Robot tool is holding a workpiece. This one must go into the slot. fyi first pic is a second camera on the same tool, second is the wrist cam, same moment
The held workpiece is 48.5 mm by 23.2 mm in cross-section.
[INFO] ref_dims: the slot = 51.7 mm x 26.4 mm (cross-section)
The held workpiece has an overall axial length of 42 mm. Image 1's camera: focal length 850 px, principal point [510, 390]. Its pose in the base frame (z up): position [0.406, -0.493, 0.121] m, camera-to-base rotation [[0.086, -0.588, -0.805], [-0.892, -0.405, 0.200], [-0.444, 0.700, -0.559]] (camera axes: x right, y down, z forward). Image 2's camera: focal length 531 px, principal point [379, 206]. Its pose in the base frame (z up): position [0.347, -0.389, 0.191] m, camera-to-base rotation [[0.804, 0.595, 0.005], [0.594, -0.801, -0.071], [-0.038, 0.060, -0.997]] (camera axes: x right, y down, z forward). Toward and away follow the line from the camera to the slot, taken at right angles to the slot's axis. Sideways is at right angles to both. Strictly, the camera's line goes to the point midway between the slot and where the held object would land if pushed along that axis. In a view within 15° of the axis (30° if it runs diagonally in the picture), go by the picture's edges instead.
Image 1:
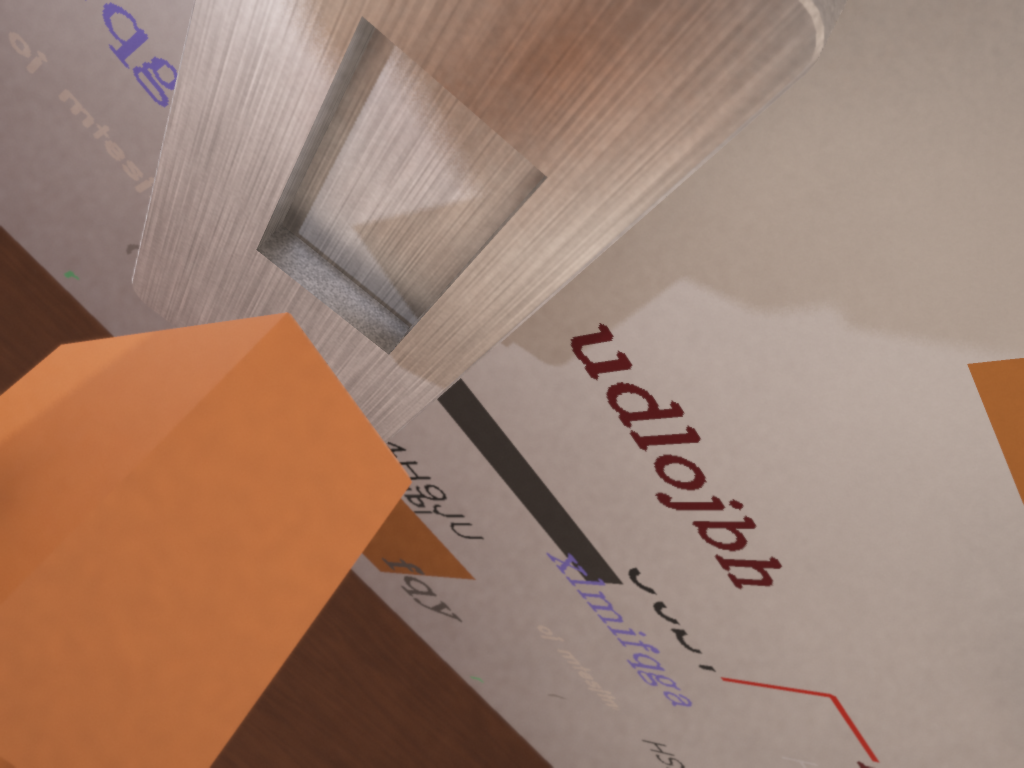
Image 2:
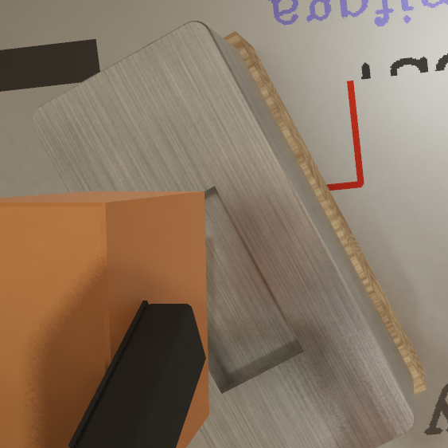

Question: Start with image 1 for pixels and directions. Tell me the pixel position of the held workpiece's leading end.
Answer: [222, 403]
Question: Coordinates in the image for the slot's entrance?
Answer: [378, 219]
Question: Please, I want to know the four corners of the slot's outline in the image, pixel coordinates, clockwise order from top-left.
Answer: [362, 15], [547, 177], [388, 354], [256, 249]
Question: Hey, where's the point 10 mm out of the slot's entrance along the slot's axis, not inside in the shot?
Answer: [336, 265]
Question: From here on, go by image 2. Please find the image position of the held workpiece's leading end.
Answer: [153, 303]
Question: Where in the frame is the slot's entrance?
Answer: [218, 291]
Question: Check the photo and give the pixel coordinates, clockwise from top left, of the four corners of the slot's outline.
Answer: [132, 230], [214, 185], [304, 351], [221, 393]
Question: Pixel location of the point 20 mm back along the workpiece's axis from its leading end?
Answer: [106, 331]
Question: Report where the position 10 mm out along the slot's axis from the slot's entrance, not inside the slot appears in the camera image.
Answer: [204, 299]
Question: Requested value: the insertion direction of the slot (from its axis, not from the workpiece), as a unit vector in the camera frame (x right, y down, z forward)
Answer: [0.04, -0.06, 1.00]
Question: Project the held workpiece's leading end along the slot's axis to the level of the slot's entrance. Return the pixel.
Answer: [207, 275]
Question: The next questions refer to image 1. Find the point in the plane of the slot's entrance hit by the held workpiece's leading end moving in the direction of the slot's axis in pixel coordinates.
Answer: [368, 240]
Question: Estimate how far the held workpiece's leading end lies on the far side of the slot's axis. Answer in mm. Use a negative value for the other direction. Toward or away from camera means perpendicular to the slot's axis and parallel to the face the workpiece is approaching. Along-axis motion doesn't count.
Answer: 5.1
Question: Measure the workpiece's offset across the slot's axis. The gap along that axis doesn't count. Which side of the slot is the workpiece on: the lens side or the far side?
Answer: the far side
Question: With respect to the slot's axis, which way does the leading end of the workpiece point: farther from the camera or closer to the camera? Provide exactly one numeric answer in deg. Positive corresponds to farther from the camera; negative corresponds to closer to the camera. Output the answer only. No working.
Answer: 1.2
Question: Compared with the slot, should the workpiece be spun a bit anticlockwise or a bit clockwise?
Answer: anticlockwise
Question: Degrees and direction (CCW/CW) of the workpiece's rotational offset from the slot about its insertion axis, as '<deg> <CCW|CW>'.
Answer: 27.9 CW
